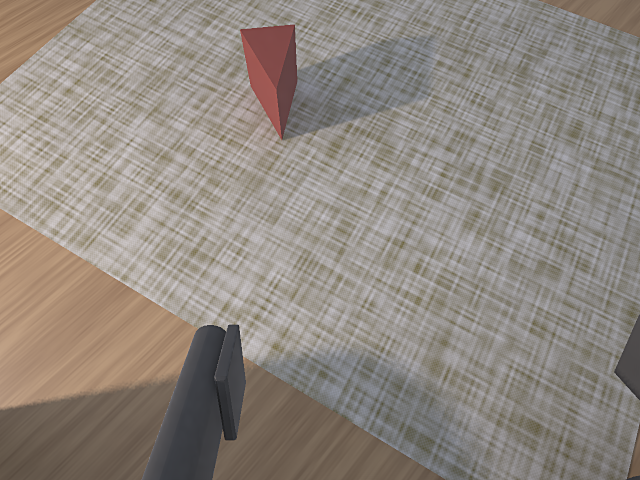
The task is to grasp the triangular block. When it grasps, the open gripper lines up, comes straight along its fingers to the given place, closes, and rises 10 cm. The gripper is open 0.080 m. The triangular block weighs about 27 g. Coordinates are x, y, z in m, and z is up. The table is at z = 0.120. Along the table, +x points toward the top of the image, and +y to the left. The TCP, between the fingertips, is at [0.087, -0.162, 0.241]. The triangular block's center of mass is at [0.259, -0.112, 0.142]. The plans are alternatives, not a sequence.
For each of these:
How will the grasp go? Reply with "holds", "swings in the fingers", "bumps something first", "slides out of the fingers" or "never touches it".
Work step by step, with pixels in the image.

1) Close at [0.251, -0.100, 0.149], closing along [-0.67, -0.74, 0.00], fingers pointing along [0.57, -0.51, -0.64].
Open fingertips: [203, 41] and [301, 115]
Their height above the table: 0.029 m
Way in: clear.
The fingers overlap it by 0.013 m from their tips.
Width at the pads: 0.018 m
Once gripped, the pads press on it about 20° from head-on.
Weight: about 27 g
Center of mass: [273, 76]
The pads can hold that.
Answer: holds

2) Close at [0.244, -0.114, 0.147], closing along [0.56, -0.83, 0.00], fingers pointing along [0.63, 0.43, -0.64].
Open fingertips: [212, 121] and [332, 61]
Their height above the table: 0.027 m
Way in: clear.
The fingers overlap it by 0.021 m from their tips.
Width at the pads: 0.017 m
Once gripped, the pads press on it about 20° from head-on.
Weight: about 27 g
Center of mass: [273, 76]
The pads can hold that.
Answer: holds
